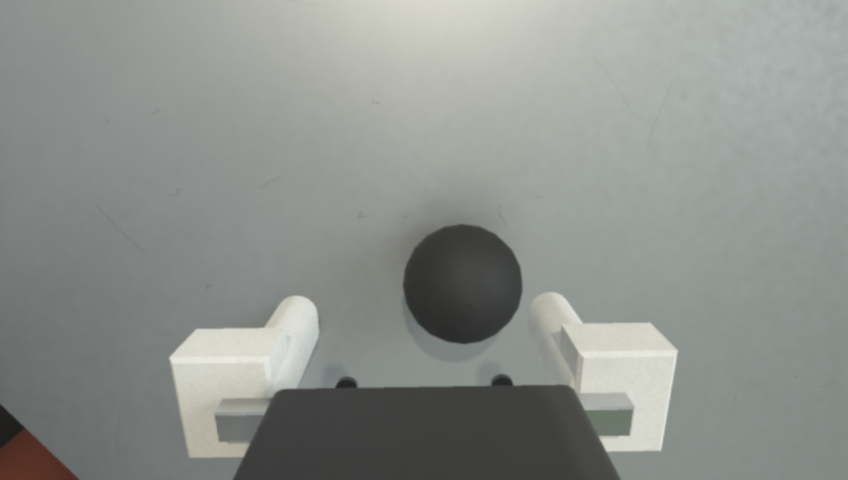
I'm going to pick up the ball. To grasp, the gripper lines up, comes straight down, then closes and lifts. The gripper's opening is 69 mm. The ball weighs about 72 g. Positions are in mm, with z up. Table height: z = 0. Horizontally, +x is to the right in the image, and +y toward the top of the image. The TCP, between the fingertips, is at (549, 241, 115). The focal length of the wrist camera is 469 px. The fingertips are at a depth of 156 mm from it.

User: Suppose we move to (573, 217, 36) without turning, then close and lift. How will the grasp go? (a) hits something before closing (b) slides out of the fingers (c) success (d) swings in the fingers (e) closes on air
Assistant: c
